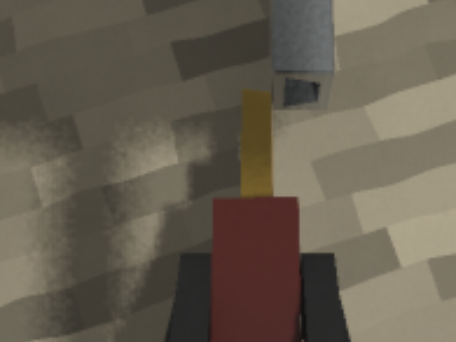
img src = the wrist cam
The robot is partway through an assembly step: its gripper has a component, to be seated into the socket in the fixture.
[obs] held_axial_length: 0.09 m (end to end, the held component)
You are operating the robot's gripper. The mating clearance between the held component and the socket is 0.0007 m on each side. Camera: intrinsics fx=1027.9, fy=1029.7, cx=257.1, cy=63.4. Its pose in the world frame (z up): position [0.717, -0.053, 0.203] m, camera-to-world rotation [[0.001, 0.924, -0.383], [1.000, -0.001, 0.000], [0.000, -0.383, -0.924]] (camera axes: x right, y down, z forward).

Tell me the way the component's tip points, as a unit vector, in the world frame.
[-1.00, 0.00, 0.00]
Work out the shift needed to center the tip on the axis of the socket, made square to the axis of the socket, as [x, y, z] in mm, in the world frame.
[0.0, 7.5, -8.7]
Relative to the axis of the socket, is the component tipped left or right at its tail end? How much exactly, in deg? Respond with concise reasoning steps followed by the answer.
Tip at (257, 100)
30 mm back along its center line: (258, 287)
If it were straight, that would be at (258, 288)
The difference has a component of 0.3 px right
At about 6.64 px/mm, that's 0.3 / 6.64 = 0.0 mm
Its tail end leans asin(0.0 / 30) = 0° that way
=> 0°
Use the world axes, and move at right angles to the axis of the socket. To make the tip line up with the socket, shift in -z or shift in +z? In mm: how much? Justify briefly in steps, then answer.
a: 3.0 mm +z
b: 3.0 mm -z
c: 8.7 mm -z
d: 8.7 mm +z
Move right ≈ 7.3 mm, along [0.00, 1.00, 0.02]
Move away from the camera ≈ 8.8 mm, along [0.00, 0.02, -1.00]
z: 7.3 × 0.02 + 8.8 × -1.0 = -8.7 mm
=> c
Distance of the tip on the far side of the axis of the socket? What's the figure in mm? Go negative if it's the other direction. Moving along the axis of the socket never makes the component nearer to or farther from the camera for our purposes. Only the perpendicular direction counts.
-8.8
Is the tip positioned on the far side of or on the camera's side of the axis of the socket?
Camera's side
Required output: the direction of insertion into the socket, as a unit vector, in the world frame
[-1.00, 0.00, 0.00]
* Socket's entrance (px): (301, 92)
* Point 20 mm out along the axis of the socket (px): (303, 207)
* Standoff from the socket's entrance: 4.7 mm
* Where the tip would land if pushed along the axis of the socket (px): (257, 73)
